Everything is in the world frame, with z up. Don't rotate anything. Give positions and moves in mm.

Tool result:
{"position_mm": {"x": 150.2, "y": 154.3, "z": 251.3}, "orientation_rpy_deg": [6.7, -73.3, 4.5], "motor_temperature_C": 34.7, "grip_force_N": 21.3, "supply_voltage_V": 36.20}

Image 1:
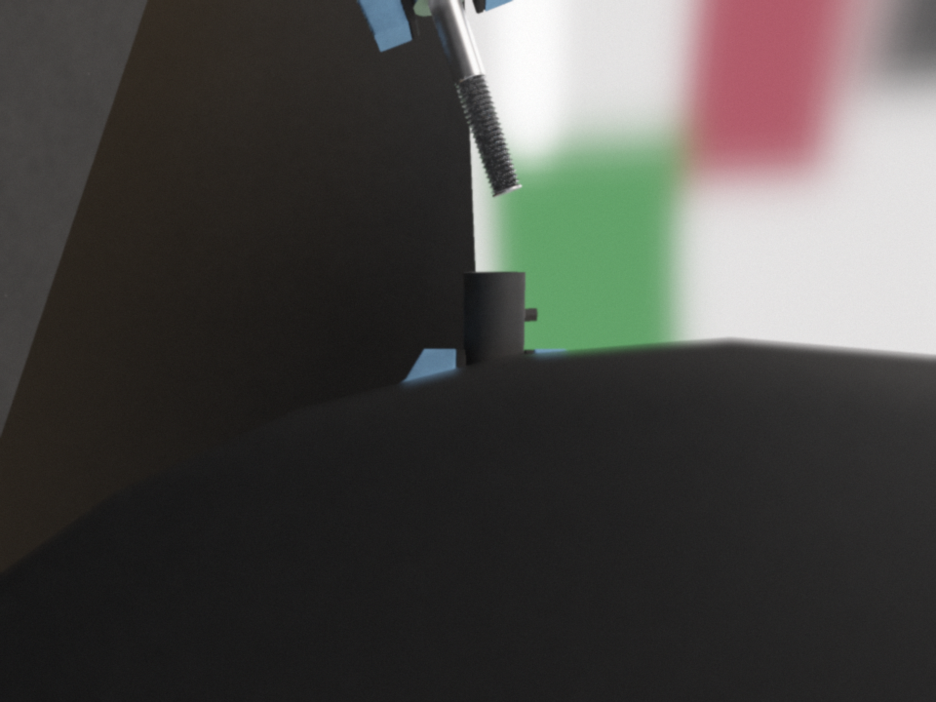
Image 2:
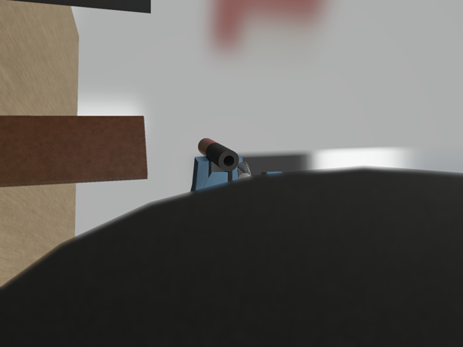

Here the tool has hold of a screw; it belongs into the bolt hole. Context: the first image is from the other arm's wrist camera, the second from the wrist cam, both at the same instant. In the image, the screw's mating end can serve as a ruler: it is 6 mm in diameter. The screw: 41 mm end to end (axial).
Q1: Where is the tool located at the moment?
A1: {"x": 150.2, "y": 154.3, "z": 251.3}
